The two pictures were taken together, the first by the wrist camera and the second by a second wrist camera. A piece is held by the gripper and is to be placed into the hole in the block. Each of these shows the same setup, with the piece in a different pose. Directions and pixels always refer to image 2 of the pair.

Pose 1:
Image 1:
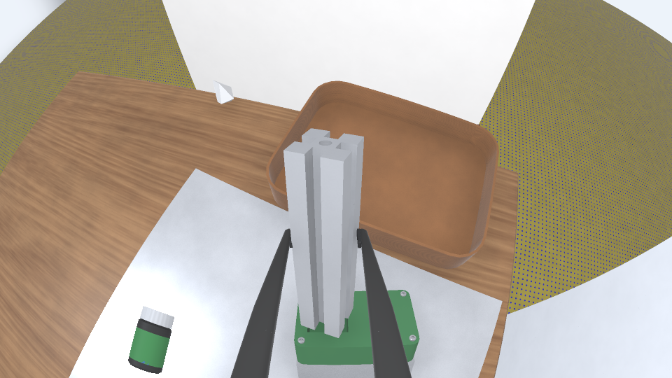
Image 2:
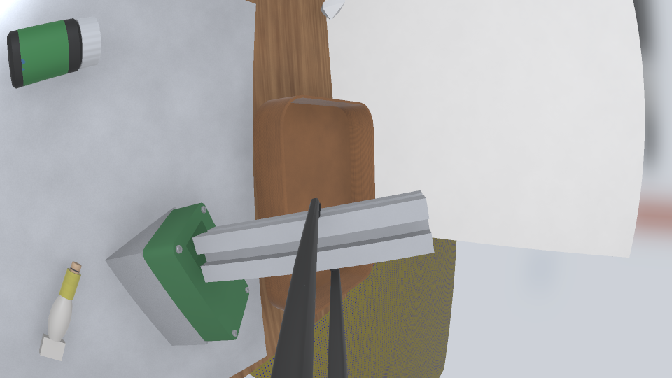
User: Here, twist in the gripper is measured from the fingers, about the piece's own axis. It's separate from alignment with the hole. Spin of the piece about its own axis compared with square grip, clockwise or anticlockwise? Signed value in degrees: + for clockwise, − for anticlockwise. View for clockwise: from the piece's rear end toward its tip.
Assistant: 22
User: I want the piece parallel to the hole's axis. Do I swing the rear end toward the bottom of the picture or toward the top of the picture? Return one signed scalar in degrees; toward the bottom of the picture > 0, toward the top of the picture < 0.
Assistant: -2
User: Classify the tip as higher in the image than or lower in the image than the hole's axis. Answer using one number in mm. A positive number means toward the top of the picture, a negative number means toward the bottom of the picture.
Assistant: -3
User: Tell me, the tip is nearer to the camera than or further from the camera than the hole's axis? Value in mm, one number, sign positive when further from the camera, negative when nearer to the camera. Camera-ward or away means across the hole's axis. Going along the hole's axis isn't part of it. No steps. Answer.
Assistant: -5

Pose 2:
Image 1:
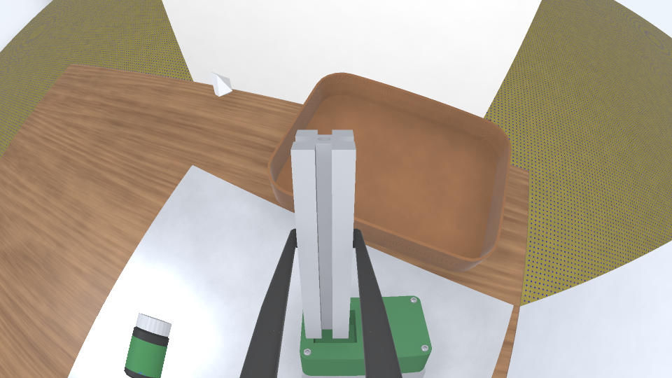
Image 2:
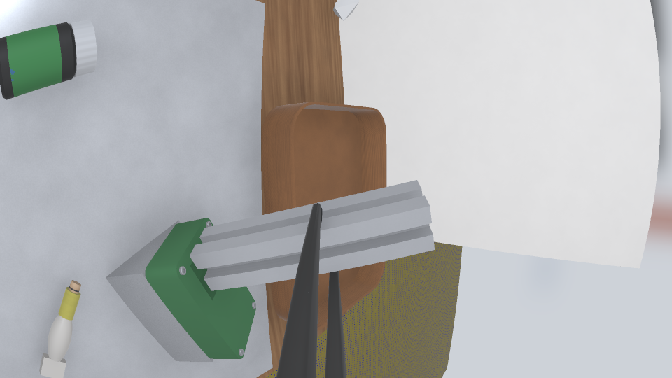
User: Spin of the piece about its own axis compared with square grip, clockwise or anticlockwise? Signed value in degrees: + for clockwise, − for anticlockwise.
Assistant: 0
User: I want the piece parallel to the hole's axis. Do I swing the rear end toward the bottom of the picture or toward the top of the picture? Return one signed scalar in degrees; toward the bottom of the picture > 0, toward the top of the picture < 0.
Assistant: 2
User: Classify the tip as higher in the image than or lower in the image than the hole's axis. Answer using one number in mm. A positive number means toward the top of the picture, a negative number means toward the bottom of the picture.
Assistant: 6
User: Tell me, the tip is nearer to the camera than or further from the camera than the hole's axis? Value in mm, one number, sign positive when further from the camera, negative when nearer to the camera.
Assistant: -1
